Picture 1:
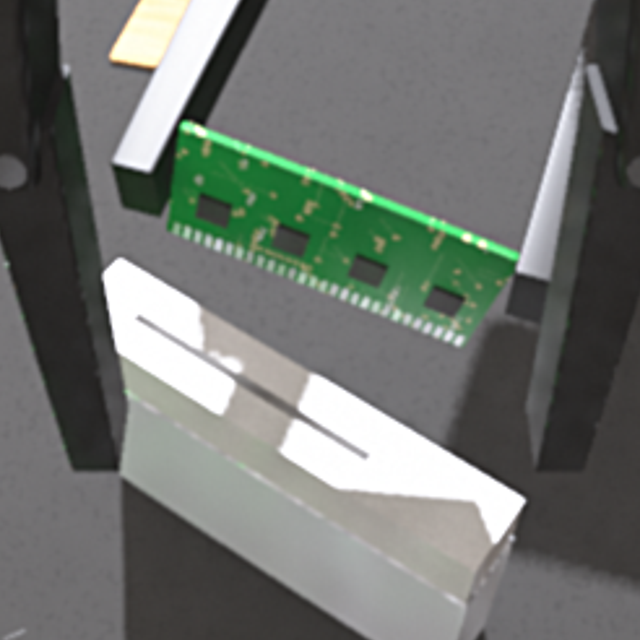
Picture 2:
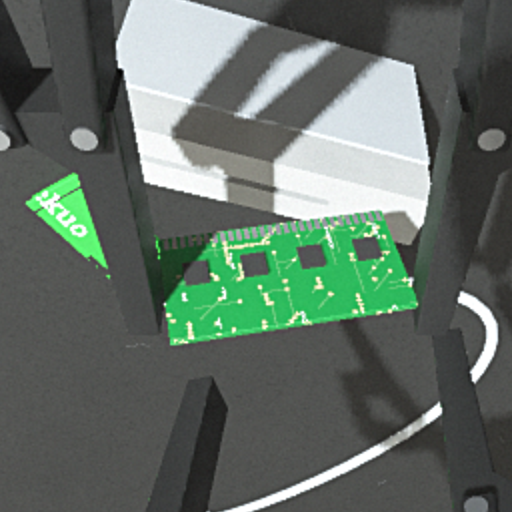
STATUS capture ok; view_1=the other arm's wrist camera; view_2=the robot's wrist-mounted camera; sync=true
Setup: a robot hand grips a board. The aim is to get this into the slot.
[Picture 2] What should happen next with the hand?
Tilt the board's back end 13° left, pivoting on its leading end. Twist it 16° clockwise, as seen from its back end. Shift the board 11.1 mm left and 9.3 mm to the far side. Then push it straight in.
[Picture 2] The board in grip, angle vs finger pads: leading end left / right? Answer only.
left
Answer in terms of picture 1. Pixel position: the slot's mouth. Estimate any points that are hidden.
[247, 384]
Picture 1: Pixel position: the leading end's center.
[315, 285]
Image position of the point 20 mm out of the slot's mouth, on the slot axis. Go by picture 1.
[240, 330]
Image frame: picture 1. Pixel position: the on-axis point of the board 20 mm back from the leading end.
[337, 229]
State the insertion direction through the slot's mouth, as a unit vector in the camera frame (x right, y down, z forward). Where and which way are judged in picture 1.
[0.01, 0.47, 0.88]
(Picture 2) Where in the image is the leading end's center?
[271, 226]
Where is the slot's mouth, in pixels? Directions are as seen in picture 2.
[233, 180]
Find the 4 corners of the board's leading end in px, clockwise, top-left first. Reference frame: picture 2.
[160, 238], [377, 209], [376, 214], [161, 243]
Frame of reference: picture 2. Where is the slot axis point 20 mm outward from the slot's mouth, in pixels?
[228, 226]
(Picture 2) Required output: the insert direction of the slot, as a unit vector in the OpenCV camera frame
[0.02, -0.73, 0.68]
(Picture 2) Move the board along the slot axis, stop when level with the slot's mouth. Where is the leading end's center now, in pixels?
[275, 157]
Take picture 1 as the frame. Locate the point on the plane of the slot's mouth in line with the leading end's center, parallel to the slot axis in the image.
[318, 366]
